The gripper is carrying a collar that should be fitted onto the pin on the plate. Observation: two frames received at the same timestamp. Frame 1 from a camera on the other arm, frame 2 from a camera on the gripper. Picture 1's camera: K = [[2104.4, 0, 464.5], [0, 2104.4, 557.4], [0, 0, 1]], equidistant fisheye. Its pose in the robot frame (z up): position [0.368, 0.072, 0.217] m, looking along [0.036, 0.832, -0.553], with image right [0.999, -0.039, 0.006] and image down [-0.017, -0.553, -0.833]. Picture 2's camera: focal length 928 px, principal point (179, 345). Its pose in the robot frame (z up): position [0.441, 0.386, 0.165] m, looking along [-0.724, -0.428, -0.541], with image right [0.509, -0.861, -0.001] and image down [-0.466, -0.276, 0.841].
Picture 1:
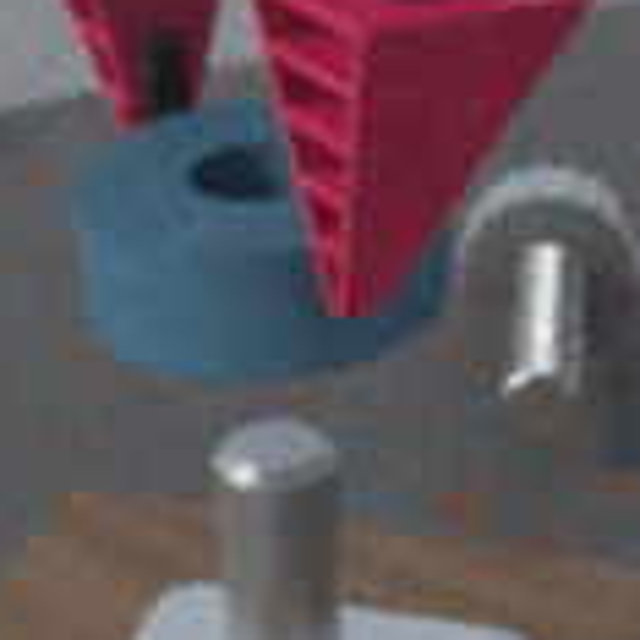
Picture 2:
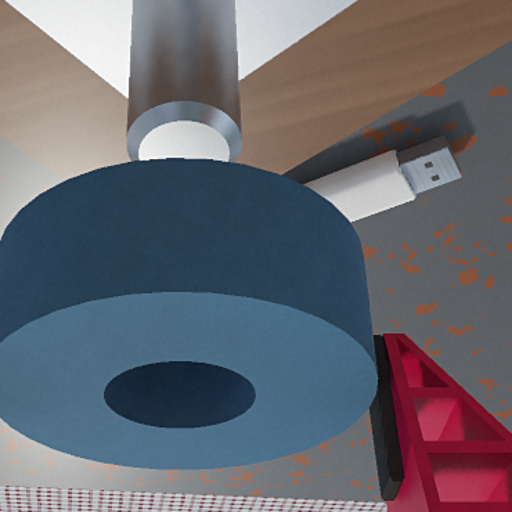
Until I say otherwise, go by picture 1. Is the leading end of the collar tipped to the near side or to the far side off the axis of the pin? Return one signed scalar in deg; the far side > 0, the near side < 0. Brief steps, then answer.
If it were straight, the collar would be seen about 64° from end-on
It's seen about 62° from end-on
Its back end leans 64 - 62 = 2° to the near side, so its leading end points to the far side
So: 2
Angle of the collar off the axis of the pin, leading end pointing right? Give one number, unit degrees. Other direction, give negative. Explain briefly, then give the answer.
Leading end at (271, 291)
10 mm back along its center line: (264, 227)
If it were straight, that would be at (268, 225)
The difference has a component of 4.0 px left
At about 7.34 px/mm, that's 4.0 / 7.34 = 0.5 mm
Its back end leans asin(0.5 / 10) = 3° that way, so its leading end points right
So: 3
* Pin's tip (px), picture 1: (275, 444)
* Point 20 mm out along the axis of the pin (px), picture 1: (269, 320)
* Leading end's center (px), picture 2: (180, 277)
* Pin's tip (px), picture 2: (184, 154)
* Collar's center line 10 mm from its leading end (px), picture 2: (179, 339)
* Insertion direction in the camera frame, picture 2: [0.00, -0.84, 0.54]
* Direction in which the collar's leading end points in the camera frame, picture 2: [0.00, -0.87, 0.49]
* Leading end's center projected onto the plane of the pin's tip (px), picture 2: (180, 150)
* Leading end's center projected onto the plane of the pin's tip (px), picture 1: (278, 441)
